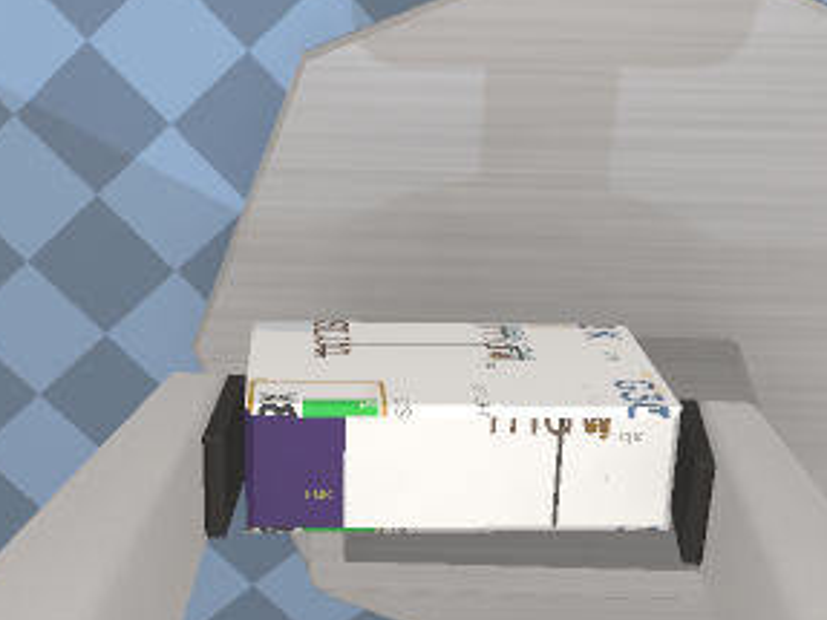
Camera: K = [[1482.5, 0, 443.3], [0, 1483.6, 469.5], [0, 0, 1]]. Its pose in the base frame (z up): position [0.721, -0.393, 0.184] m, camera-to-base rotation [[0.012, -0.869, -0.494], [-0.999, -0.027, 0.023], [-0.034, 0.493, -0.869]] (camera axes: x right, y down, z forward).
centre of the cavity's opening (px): (528, 504)
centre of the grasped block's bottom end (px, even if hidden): (438, 376)
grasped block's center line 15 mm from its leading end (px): (451, 423)
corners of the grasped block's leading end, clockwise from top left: (261, 326), (615, 330), (607, 424), (262, 422)
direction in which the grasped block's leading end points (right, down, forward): [-0.09, -0.38, 0.92]
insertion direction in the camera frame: [0.03, -0.49, 0.87]
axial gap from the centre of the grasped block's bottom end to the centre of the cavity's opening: 11 mm
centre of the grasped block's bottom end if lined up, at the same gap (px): (529, 551)
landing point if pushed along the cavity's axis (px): (442, 335)
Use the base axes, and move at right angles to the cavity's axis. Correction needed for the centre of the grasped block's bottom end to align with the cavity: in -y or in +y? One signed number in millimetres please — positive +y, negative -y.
-11
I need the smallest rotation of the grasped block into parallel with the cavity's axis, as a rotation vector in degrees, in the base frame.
[-7, -7, 0]
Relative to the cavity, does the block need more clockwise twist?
No.
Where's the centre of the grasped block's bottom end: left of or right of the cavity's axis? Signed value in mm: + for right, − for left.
-11
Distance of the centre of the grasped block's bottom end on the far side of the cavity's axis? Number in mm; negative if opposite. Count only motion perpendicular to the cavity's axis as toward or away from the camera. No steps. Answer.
-23
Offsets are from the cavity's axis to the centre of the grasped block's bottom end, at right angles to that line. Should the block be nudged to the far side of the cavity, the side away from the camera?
Yes
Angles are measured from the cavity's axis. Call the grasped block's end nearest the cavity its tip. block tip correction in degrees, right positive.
7
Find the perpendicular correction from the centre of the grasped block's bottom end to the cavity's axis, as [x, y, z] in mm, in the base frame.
[-23.0, -11.2, 0.0]
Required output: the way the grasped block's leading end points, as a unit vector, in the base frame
[-0.13, 0.12, -0.98]
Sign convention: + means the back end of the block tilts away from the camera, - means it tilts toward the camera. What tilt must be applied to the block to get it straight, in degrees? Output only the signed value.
+7
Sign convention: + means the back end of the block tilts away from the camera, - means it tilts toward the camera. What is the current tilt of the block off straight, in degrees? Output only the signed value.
-7
